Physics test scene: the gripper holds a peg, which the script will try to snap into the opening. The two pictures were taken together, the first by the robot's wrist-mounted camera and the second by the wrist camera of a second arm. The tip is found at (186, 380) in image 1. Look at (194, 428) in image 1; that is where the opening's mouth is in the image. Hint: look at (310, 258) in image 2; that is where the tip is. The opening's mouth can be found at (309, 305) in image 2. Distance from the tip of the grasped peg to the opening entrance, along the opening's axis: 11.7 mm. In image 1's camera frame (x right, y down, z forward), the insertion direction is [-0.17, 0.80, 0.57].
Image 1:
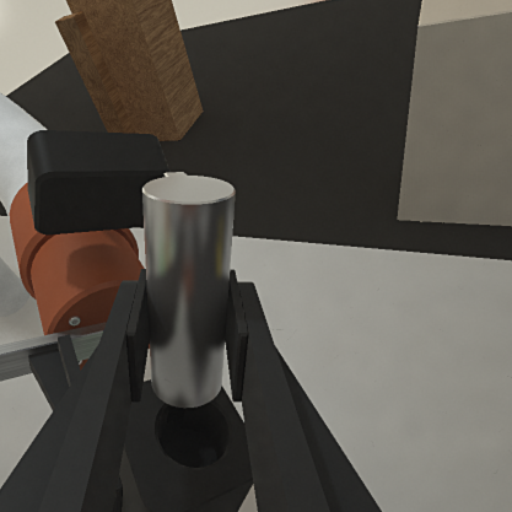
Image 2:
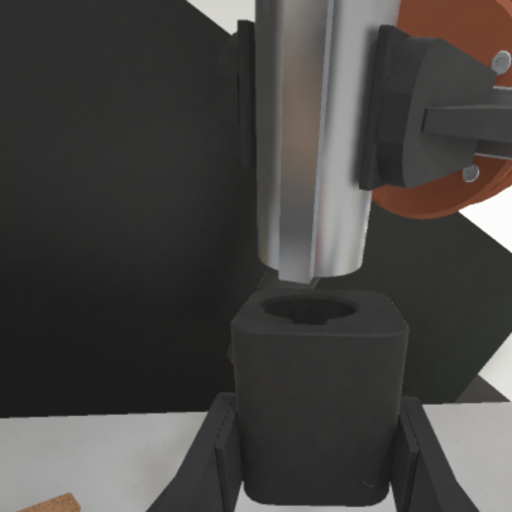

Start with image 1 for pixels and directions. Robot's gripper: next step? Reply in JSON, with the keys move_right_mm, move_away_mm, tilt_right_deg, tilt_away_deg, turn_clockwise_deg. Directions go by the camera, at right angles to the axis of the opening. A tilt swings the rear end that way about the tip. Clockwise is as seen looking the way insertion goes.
{"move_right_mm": 5.7, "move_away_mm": -6.7, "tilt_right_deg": 10, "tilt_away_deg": -6, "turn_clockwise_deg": -10}

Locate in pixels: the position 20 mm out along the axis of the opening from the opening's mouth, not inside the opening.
(206, 387)

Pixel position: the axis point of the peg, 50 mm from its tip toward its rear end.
(188, 221)

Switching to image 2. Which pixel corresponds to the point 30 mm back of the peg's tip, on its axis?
(323, 67)

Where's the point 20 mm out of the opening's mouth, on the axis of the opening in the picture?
(310, 212)

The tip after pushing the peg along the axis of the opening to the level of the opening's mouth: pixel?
(309, 315)

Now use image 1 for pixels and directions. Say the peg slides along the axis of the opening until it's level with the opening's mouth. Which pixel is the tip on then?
(181, 403)
